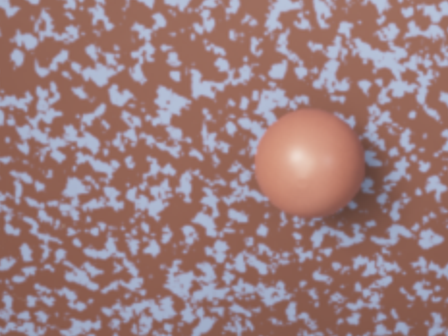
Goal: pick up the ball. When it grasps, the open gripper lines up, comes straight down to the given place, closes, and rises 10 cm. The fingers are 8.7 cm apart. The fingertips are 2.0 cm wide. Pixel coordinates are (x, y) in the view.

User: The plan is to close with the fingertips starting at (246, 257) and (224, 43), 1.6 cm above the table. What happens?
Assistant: A finger catches its edge, and pushes it aside.
